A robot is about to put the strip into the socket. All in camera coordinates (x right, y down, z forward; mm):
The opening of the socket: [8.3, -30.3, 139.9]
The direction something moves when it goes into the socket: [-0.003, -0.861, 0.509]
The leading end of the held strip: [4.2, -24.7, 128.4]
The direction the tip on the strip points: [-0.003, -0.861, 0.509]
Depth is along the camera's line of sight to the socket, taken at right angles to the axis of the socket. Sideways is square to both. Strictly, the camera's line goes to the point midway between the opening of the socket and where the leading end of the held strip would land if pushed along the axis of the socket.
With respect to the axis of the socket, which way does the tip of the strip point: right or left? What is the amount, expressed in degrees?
0°

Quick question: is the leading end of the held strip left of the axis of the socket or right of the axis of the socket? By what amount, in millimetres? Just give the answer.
left, 3.6 mm

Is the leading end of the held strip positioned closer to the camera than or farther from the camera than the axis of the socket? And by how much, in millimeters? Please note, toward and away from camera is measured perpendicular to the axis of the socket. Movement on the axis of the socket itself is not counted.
closer, 7.2 mm
